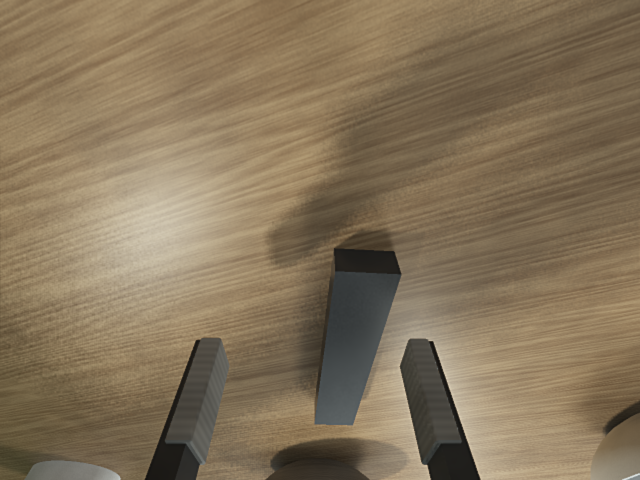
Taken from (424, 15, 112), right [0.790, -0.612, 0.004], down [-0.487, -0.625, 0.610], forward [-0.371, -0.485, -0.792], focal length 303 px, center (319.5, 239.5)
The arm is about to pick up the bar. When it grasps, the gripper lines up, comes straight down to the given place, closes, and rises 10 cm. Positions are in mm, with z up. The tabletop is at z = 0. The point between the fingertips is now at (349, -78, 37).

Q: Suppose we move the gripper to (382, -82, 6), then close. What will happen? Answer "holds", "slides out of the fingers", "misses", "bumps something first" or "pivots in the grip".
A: holds
